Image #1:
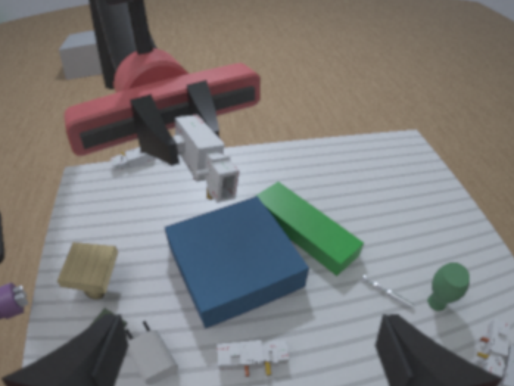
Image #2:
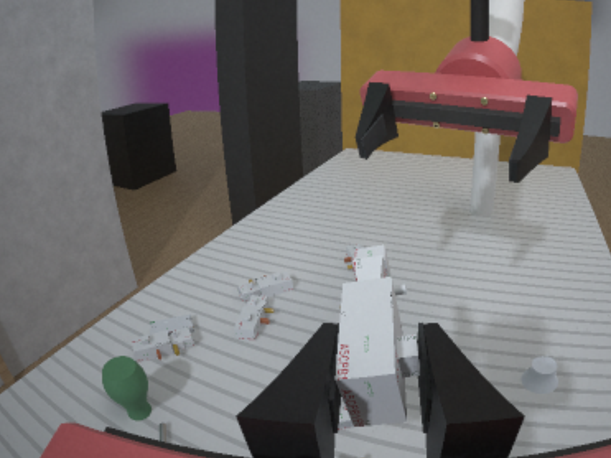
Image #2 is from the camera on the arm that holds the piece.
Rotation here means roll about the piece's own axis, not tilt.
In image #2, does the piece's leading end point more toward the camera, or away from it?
away
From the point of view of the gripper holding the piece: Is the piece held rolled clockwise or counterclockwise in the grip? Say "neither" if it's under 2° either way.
counterclockwise
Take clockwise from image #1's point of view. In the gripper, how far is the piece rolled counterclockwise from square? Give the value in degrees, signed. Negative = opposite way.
-10
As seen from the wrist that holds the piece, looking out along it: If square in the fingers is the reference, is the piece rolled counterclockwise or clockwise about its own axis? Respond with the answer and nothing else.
counterclockwise
